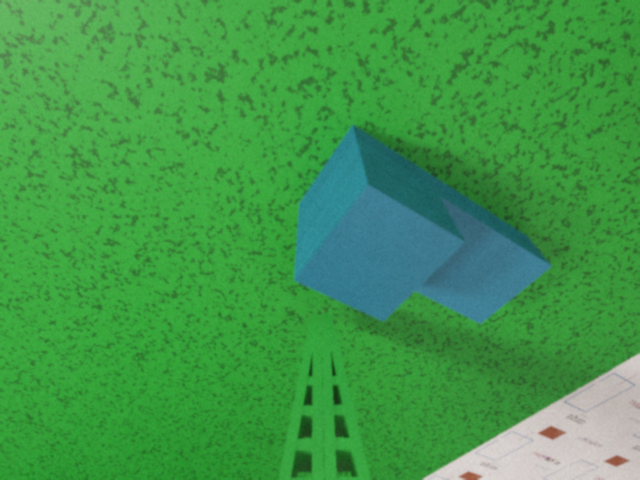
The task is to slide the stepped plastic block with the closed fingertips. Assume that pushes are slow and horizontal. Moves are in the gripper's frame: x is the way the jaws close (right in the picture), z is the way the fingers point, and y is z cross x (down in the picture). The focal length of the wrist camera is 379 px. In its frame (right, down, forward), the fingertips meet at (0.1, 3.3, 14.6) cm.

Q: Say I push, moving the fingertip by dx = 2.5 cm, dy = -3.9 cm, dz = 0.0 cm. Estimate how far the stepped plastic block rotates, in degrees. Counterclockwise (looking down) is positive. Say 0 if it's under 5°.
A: 0
